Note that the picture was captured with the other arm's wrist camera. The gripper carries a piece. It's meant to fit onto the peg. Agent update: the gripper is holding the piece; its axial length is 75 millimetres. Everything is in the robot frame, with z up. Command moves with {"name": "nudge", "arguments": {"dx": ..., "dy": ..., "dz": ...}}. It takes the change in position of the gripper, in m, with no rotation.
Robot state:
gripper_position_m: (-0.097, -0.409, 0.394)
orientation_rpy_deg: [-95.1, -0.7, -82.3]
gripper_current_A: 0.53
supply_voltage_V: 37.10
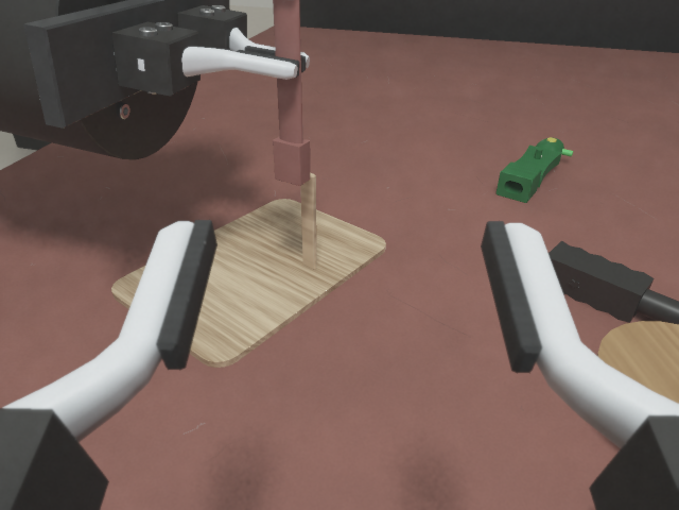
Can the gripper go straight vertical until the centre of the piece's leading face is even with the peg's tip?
{"name": "nudge", "arguments": {"dx": 0.000, "dy": 0.000, "dz": 0.000}}
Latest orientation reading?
[-95.1, -0.7, -82.3]
